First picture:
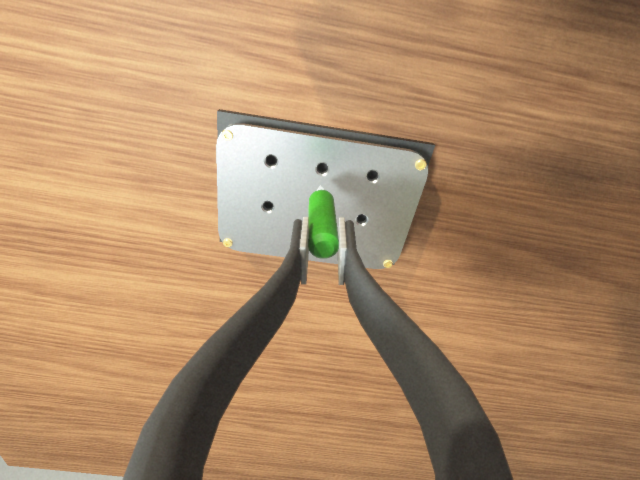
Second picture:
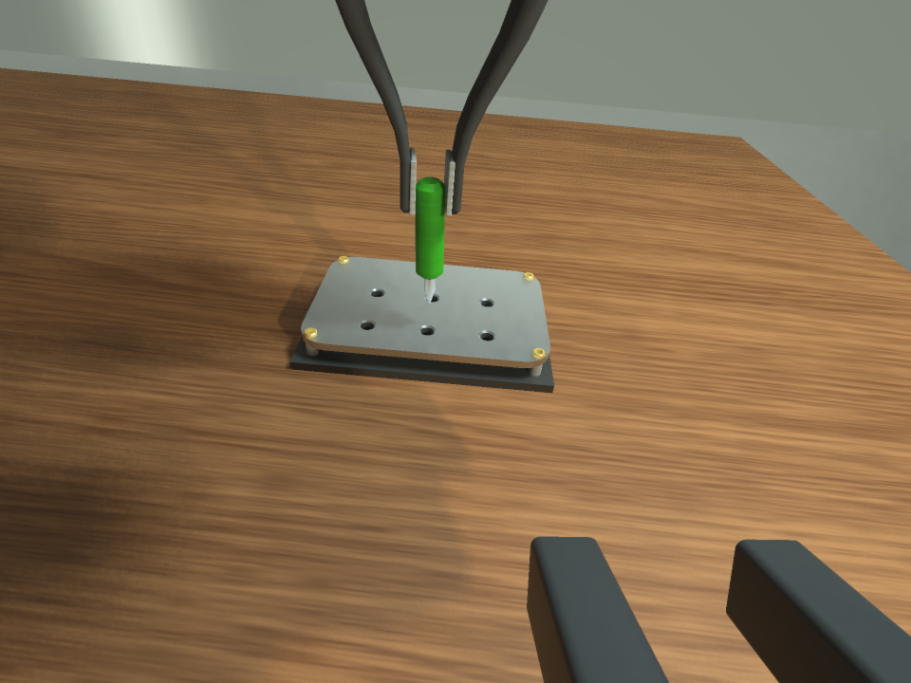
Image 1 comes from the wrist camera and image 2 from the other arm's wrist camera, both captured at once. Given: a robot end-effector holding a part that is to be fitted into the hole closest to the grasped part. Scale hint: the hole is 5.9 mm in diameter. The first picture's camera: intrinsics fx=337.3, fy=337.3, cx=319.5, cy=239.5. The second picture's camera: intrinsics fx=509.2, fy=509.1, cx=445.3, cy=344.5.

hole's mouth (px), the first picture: (322, 168)
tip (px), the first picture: (320, 186)
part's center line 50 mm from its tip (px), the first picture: (323, 245)
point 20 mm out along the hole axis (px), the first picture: (321, 185)
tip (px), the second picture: (429, 303)
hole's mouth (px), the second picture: (427, 330)
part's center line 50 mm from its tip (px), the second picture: (430, 187)
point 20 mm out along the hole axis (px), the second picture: (429, 290)
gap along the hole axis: 10.7 mm
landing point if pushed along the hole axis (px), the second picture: (428, 324)
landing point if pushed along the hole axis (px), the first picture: (321, 177)

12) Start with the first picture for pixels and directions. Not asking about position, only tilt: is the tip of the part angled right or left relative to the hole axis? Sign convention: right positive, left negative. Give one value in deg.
-2

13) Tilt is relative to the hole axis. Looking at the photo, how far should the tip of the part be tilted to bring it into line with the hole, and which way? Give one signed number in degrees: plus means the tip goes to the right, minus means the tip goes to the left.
2°

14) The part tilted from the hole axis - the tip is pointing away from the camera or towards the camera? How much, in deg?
0 degrees

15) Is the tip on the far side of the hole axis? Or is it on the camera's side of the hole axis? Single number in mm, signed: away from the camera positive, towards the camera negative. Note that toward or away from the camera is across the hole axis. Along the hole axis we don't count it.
+4.5
